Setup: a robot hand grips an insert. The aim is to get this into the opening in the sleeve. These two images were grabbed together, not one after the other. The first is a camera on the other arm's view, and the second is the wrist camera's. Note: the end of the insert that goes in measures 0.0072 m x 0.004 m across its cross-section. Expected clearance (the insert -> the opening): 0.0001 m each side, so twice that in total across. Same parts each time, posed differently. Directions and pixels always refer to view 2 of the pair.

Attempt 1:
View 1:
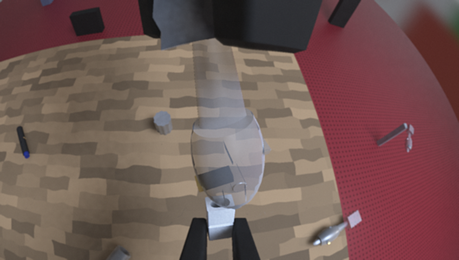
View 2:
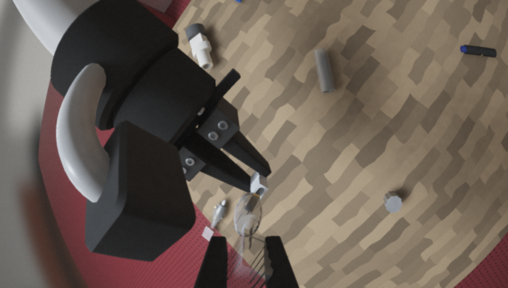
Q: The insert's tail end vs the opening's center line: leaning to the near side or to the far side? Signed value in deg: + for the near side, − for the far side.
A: 14
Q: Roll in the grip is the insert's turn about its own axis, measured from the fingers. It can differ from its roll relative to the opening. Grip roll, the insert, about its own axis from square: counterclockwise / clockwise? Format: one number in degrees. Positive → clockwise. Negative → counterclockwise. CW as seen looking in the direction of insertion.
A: 27
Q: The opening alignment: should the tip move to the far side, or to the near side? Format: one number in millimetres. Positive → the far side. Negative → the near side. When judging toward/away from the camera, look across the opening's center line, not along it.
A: -1
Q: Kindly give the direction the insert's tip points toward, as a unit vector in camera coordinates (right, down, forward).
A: [-0.01, -0.14, 0.99]

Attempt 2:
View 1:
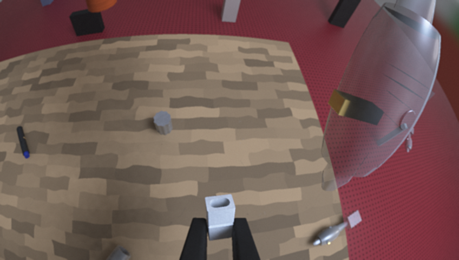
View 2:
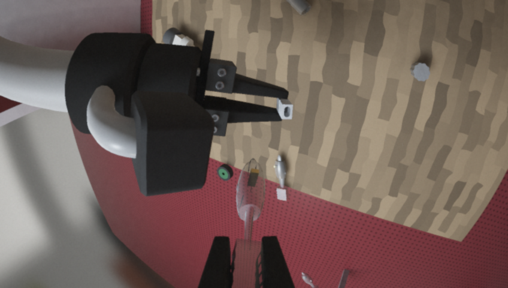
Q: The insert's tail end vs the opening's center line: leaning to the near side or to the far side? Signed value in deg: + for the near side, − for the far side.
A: -6
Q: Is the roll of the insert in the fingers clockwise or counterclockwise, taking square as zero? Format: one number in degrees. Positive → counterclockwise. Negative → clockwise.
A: -10
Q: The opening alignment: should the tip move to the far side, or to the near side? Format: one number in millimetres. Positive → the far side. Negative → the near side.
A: -10
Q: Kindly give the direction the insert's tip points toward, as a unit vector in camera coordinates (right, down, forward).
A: [0.04, -0.57, 0.82]

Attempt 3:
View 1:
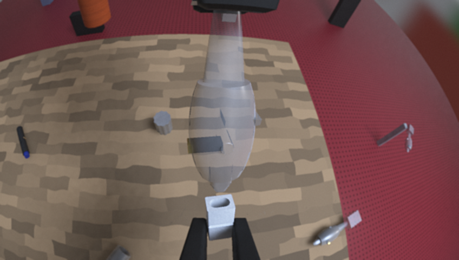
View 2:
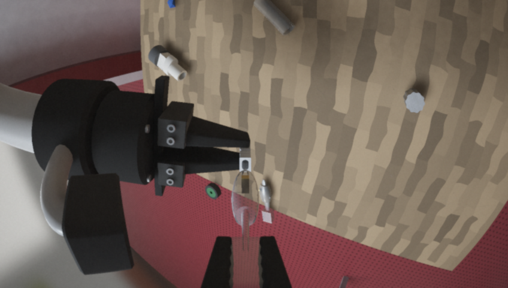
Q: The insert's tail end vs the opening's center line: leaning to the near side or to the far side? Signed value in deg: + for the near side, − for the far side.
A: 0
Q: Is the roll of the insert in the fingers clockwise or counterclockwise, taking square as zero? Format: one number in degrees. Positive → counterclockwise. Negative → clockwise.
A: 0
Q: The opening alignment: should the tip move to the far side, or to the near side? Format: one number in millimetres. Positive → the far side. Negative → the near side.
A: 0
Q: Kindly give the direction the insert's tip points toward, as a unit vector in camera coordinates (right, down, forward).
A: [-0.03, -0.45, 0.89]

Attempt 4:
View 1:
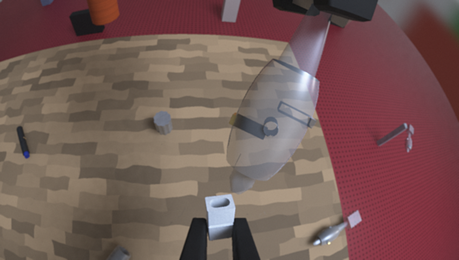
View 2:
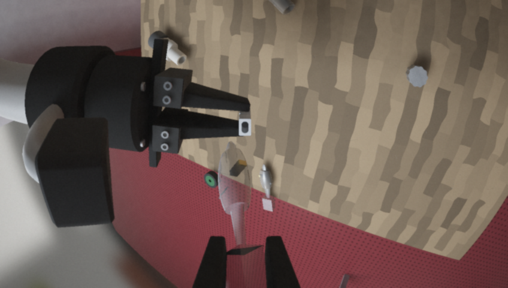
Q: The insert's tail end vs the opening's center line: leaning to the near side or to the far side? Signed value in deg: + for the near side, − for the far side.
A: -22
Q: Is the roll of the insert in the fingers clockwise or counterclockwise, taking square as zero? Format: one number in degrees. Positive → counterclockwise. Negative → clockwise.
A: -29
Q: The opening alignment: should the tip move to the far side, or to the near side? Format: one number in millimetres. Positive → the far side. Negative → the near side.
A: -4
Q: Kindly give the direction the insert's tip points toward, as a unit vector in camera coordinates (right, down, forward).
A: [-0.14, -0.75, 0.65]
